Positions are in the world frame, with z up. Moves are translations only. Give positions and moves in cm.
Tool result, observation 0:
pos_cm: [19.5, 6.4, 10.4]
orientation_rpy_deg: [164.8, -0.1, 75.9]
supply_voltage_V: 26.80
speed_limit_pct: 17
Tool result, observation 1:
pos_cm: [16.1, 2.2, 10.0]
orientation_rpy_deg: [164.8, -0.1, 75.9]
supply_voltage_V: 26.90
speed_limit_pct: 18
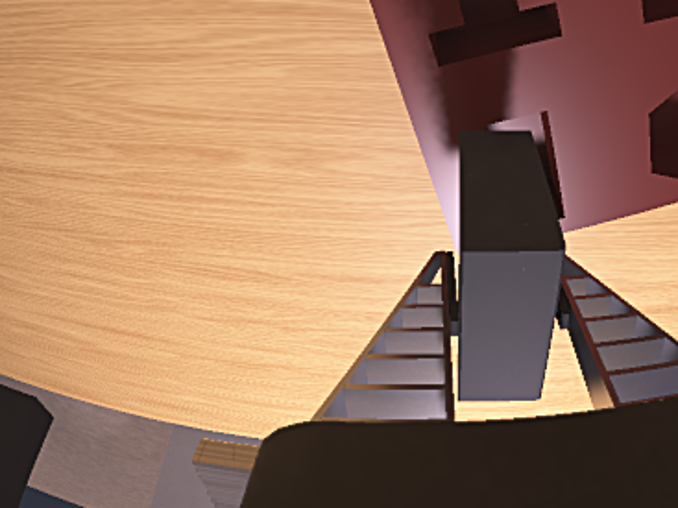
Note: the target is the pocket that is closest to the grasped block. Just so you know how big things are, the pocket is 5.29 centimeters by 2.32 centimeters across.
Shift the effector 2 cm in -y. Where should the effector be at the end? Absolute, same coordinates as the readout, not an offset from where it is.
[16.1, 0.2, 10.0]
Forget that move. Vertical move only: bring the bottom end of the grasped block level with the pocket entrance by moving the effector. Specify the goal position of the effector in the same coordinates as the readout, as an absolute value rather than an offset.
[16.1, 2.2, 7.4]
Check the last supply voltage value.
26.90 V
